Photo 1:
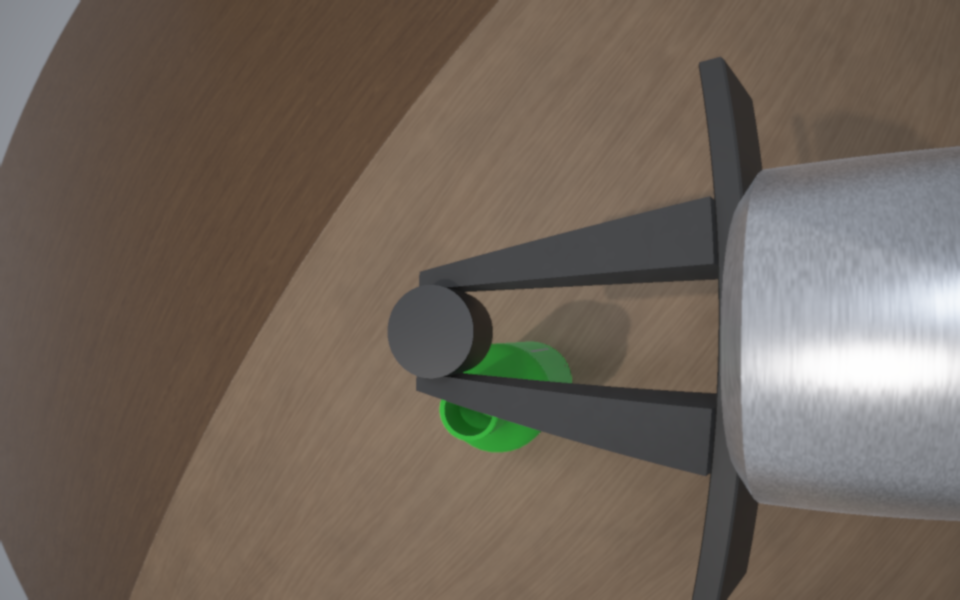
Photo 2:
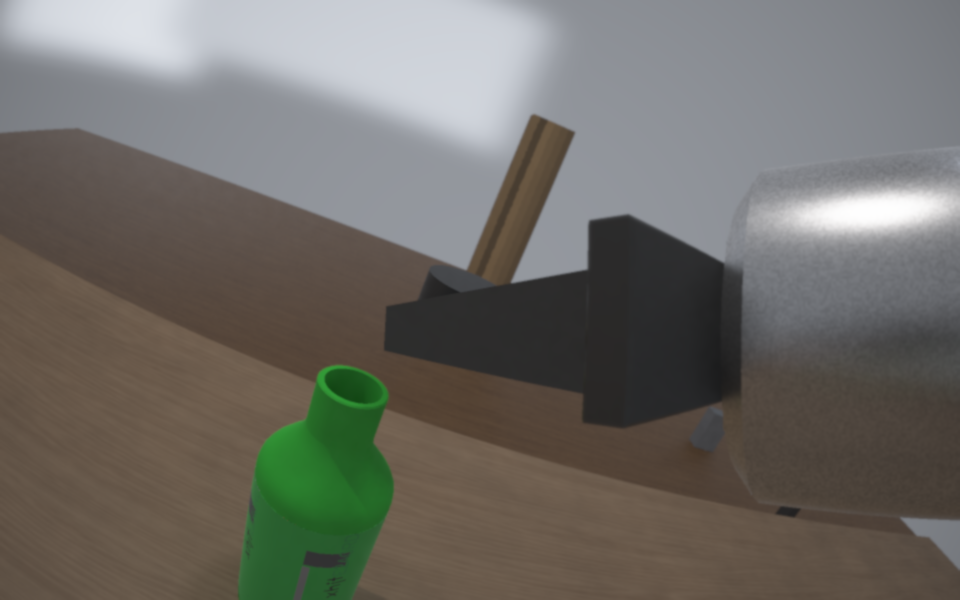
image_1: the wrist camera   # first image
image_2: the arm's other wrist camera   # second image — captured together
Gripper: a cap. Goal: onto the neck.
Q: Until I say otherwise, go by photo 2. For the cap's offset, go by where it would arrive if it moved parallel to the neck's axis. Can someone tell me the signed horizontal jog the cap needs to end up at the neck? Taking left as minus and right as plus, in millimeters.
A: -22.1 mm

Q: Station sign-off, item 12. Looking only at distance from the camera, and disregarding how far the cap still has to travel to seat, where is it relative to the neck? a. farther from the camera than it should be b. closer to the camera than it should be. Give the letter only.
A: a

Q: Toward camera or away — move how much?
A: 17.8 mm toward the camera.
